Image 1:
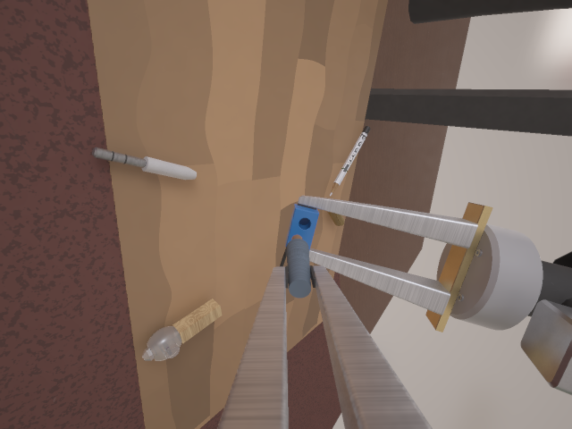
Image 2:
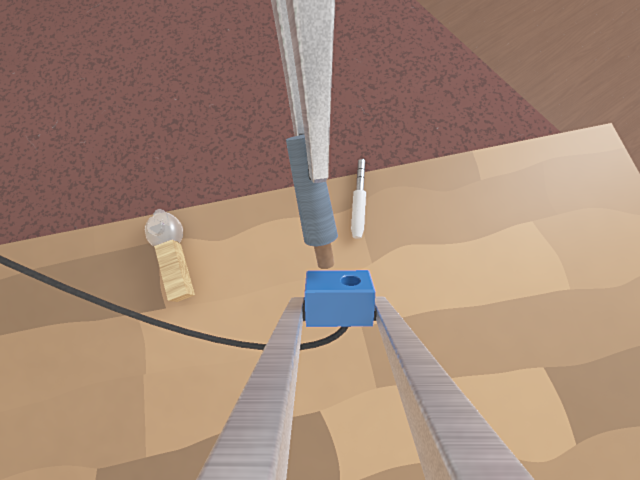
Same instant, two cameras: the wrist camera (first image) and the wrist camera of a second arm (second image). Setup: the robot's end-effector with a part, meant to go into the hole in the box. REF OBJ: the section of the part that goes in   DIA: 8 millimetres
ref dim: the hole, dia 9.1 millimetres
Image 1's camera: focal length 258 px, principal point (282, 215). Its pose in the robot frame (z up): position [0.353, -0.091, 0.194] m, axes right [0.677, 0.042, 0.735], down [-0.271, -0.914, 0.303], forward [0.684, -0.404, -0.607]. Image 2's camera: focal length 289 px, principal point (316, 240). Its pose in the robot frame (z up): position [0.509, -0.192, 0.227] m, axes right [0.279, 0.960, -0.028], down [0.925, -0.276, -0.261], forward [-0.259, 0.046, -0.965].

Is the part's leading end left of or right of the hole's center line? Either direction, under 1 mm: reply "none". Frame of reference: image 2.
Left
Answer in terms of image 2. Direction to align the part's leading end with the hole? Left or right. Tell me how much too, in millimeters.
Right, 11 mm
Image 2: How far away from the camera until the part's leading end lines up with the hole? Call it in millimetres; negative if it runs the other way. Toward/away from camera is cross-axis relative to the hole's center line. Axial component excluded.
-3
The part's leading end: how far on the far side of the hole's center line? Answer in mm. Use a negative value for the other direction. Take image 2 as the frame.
3
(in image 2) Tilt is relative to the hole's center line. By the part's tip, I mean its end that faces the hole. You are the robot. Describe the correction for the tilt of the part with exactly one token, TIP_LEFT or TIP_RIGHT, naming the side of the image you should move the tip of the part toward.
TIP_LEFT
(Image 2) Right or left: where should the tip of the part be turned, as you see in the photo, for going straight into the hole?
left
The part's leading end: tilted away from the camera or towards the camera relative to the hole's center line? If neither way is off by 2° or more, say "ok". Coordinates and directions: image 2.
Away
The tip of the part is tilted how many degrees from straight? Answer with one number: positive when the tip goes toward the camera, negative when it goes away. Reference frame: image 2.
-3°
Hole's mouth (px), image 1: (304, 223)
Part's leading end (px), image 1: (297, 239)
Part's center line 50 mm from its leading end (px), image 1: (299, 279)
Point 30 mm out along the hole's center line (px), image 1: (307, 234)
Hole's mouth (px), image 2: (350, 280)
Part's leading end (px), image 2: (326, 264)
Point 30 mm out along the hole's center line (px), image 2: (352, 220)
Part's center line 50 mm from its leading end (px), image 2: (305, 158)
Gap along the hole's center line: 6 mm
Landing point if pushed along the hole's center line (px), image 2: (326, 276)
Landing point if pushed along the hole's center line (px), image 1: (296, 236)
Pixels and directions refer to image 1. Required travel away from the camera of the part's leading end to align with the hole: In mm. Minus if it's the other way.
-9
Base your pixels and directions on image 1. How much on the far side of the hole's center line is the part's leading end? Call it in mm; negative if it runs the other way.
9
